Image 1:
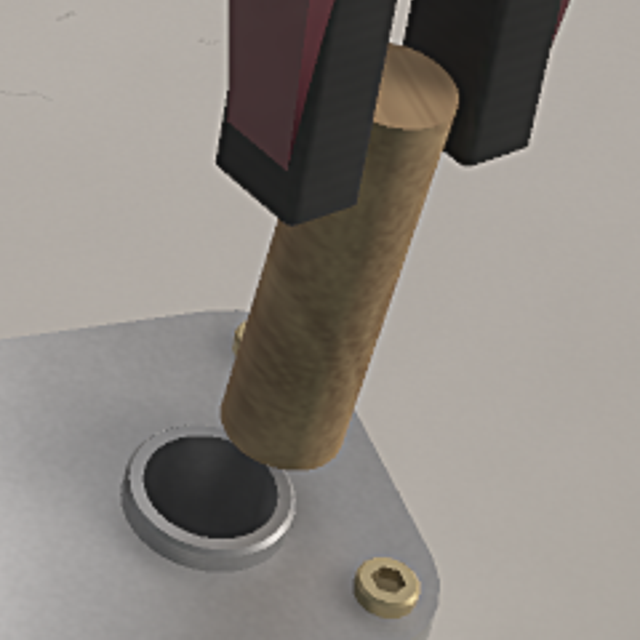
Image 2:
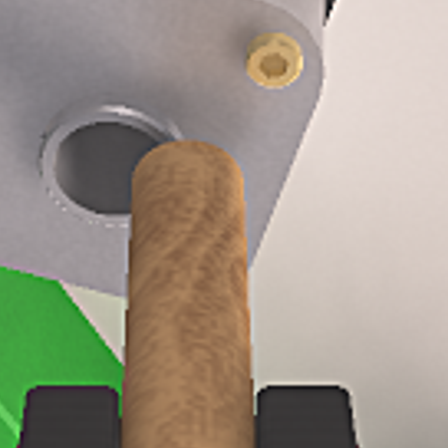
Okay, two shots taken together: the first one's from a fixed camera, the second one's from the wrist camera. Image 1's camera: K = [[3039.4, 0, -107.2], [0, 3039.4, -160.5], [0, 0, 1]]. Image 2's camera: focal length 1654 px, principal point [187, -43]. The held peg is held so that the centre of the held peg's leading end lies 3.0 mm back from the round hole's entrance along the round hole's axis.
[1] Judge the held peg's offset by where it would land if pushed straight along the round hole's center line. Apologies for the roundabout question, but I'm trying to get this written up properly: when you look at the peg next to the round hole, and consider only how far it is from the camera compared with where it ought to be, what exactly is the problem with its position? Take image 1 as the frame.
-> It's too far from the camera
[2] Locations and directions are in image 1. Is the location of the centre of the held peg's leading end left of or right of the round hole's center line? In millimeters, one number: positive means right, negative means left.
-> 4.5
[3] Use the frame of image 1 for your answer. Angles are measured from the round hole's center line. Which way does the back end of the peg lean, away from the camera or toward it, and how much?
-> Away from the camera, 2 degrees.
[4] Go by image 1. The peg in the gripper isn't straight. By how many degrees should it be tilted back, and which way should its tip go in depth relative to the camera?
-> 2°, tip away from the camera
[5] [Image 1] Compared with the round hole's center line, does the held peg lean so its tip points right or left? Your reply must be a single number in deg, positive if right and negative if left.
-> -3
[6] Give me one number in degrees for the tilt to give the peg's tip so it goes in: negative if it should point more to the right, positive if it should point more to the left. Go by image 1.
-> -3°
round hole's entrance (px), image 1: [210, 486]
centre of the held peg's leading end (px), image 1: [281, 424]
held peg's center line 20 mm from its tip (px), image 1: [338, 248]
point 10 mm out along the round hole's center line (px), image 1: [229, 402]
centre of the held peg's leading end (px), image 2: [187, 184]
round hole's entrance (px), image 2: [111, 169]
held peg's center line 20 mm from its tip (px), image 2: [187, 335]
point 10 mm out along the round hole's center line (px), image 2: [100, 236]
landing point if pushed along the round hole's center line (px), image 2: [189, 165]
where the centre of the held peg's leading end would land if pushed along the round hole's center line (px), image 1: [275, 448]
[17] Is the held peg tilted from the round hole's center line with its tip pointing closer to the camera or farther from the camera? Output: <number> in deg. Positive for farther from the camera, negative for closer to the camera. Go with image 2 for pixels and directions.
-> 0
